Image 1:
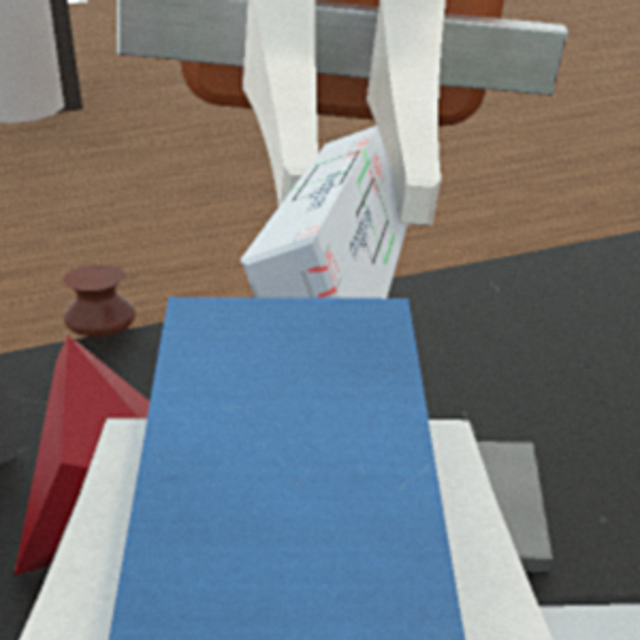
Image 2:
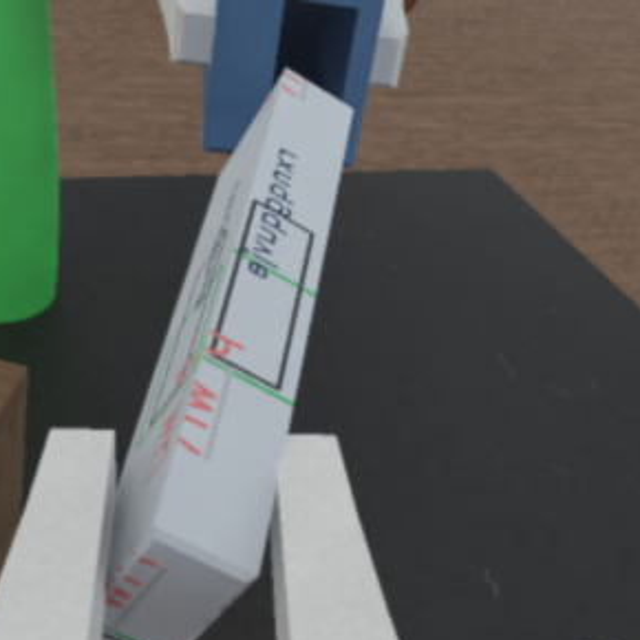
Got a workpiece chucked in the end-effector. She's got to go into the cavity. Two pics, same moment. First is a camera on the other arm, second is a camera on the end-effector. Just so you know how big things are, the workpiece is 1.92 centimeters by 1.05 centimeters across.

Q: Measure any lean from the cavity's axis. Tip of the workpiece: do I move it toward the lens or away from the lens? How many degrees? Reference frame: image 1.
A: Away from the lens, 11°
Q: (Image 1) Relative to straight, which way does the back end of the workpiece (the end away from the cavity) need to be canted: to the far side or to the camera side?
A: Camera side
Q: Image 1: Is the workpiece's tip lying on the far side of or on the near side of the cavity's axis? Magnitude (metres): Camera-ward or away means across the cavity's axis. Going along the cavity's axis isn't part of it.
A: far side, 0.0025 m
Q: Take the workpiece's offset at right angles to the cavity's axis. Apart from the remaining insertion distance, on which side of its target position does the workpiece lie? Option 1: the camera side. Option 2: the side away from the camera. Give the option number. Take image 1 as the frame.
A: 2
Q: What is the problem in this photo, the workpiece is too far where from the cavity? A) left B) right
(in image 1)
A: B
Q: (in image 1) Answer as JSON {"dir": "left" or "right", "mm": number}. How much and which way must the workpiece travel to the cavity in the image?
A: {"dir": "left", "mm": 4.9}
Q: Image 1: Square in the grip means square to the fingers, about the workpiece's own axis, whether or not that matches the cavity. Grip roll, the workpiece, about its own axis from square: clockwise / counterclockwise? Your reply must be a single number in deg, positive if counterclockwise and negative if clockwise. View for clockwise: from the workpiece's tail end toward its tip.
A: -26
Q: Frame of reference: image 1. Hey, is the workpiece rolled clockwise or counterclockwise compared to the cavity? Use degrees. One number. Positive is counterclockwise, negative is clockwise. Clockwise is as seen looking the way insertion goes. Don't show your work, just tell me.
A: -22
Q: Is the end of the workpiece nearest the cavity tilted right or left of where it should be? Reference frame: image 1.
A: left
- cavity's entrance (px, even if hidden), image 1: (262, 402)
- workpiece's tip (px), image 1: (303, 318)
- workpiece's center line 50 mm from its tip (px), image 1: (348, 223)
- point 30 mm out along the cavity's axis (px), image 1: (266, 277)
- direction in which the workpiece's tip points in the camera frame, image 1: [-0.16, 0.47, -0.87]
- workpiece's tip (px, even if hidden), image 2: (284, 141)
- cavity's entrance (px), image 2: (310, 71)
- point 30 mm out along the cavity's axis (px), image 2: (325, 144)
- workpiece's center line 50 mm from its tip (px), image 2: (220, 377)
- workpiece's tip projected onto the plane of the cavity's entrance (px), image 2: (277, 84)
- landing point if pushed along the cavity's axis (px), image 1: (305, 421)
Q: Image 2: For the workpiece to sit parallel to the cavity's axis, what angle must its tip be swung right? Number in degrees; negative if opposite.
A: -12
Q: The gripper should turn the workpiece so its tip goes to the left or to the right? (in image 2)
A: So the tip goes to the left.
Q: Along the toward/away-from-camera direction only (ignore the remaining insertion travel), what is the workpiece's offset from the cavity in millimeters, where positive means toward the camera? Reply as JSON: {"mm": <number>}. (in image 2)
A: {"mm": -0.8}
